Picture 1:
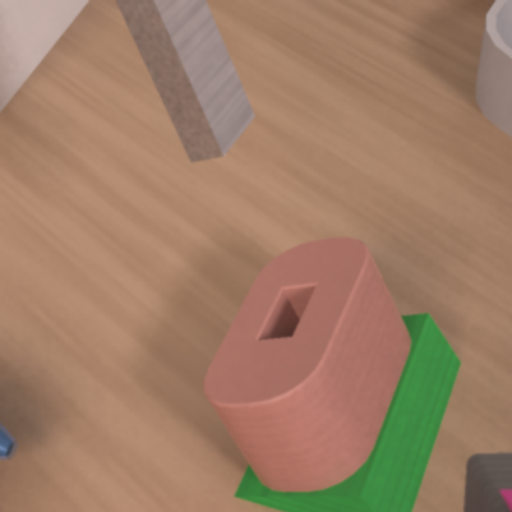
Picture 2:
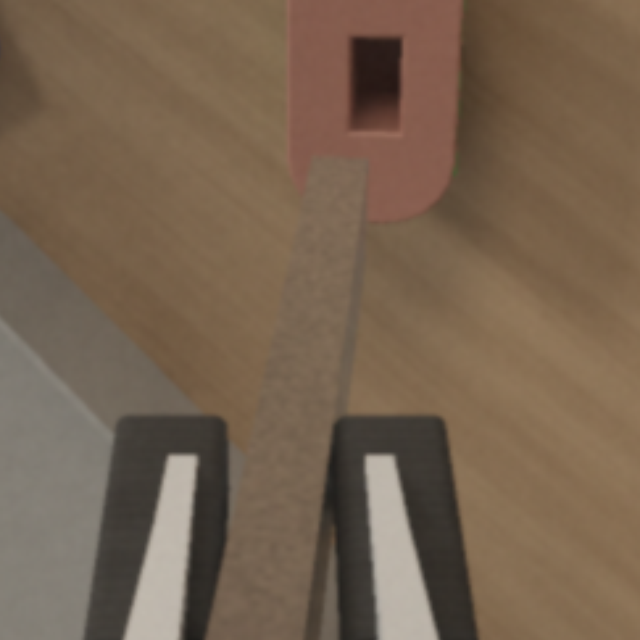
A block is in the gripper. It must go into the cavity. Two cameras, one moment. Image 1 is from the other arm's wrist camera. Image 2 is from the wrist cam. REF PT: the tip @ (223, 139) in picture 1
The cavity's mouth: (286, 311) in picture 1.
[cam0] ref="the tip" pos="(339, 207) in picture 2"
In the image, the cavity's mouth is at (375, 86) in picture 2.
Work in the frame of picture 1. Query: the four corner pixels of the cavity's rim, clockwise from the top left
(282, 288), (315, 283), (291, 335), (257, 338)
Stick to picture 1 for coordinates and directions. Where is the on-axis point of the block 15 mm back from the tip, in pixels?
(189, 63)
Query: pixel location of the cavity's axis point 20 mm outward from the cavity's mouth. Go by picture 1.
(242, 231)
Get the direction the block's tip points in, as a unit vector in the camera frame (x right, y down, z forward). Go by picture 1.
[0.40, 0.78, 0.48]
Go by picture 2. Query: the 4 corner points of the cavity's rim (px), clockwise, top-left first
(351, 38), (402, 39), (399, 133), (349, 132)
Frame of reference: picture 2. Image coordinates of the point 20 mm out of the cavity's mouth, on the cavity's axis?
(370, 131)
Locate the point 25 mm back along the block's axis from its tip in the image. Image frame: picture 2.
(321, 316)
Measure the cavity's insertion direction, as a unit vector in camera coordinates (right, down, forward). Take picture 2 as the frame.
[0.10, -0.38, 0.92]
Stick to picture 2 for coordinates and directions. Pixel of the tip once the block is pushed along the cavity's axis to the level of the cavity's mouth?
(354, 110)
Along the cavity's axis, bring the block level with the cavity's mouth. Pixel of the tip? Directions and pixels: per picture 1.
(307, 295)
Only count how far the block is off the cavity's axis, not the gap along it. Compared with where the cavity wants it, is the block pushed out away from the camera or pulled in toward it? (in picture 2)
Pushed out
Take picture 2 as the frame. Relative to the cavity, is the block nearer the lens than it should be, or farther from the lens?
Farther
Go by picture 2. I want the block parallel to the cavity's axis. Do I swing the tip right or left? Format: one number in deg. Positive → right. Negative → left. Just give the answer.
-1
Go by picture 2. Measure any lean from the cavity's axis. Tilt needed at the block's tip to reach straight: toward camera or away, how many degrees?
Away, 5°
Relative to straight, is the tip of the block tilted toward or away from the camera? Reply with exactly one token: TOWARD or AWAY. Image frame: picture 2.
TOWARD
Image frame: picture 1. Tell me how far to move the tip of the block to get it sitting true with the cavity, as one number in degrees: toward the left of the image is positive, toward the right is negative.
-4°
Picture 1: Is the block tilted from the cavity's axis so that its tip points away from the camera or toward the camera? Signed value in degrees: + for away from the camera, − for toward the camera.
-4
